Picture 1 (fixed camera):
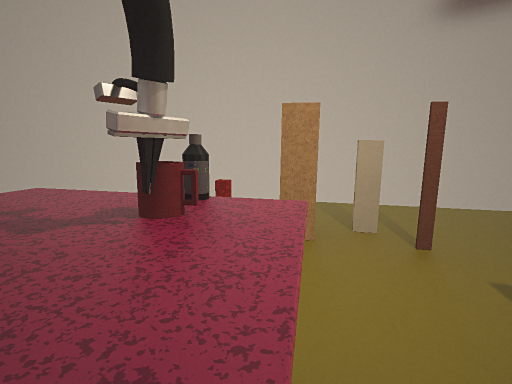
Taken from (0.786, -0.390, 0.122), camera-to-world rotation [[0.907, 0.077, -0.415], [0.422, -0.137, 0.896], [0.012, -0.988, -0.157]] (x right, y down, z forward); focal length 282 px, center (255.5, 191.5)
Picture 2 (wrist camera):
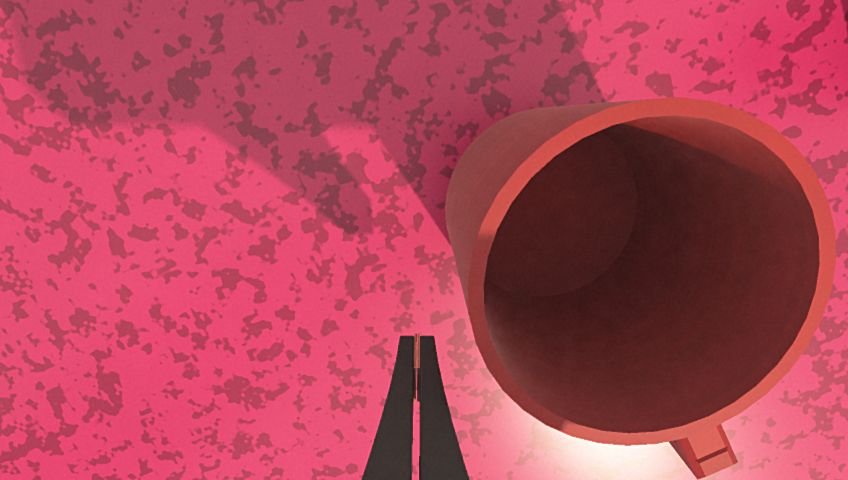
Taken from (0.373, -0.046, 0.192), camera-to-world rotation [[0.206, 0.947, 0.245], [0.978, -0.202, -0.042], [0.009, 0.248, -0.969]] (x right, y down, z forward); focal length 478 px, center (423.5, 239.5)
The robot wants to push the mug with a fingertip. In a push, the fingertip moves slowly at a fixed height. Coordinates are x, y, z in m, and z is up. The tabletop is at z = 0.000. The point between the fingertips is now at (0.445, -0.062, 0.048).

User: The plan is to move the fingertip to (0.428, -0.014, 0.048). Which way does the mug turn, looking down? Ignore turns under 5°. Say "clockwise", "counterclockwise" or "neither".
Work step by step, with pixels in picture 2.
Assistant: The push goes from (416, 349) to (554, 272).
In picture 2, it goes mostly right.
The center of mass is at (581, 247). Projected to the push's height, it's at (590, 254).
The push's line passes through the center of mass.
Pushing right, through the center of mass, slides it with almost no turn.
Answer: neither

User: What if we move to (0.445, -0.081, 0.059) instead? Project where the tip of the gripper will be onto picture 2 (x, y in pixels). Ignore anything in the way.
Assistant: (359, 376)

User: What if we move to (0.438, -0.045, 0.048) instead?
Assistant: (462, 321)
